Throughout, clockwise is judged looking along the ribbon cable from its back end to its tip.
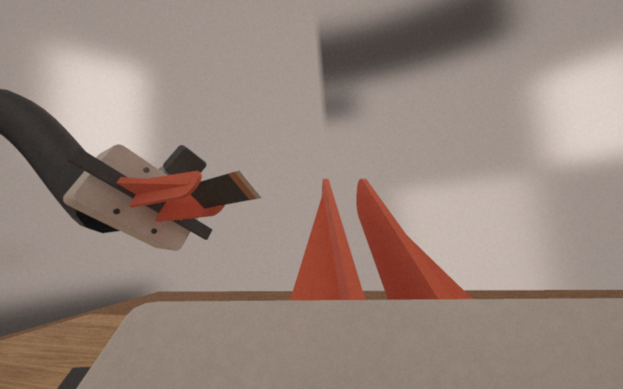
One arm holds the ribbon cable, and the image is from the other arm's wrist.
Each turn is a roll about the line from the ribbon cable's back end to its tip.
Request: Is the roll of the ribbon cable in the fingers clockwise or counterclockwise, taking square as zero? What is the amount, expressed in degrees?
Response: Counterclockwise, 12 deg
